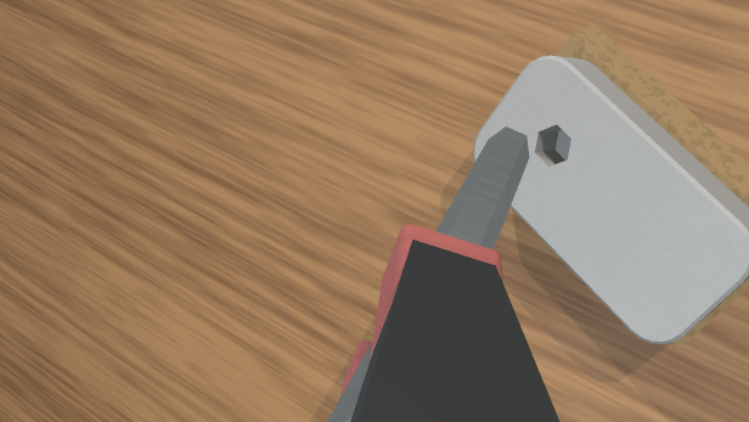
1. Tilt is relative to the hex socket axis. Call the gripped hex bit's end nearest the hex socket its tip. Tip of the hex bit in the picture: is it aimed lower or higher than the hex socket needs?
higher
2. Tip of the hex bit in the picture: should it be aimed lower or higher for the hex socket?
lower
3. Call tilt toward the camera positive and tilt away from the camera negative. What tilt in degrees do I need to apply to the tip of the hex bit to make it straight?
+18°
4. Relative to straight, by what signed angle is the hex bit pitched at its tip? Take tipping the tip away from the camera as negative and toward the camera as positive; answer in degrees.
-18°
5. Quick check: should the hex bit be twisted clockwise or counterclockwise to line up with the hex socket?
clockwise
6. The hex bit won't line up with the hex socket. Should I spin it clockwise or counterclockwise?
Spin it 13° clockwise.
